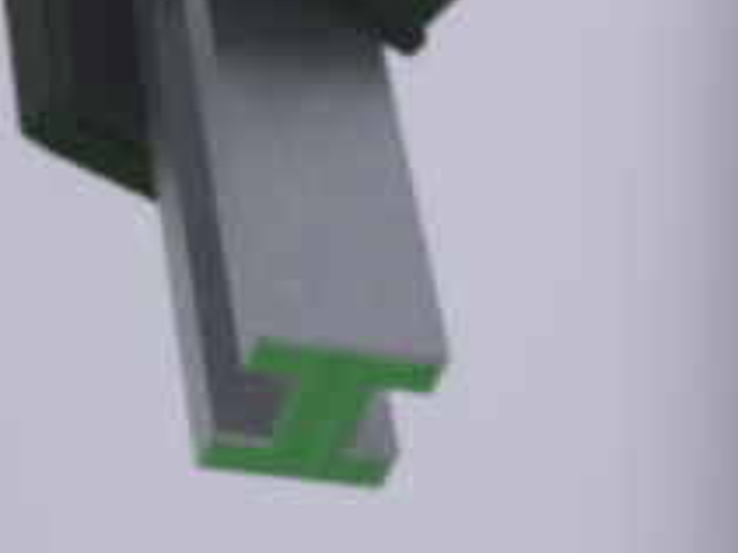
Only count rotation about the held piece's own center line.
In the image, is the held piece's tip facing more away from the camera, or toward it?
toward
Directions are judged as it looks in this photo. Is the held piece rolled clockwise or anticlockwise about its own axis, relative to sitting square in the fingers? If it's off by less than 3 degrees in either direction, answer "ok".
anticlockwise
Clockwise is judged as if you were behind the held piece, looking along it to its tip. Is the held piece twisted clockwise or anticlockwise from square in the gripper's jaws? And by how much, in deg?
20 degrees clockwise
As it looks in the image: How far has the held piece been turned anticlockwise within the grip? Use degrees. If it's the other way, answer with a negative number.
20
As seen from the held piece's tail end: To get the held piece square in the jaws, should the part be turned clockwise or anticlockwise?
anticlockwise
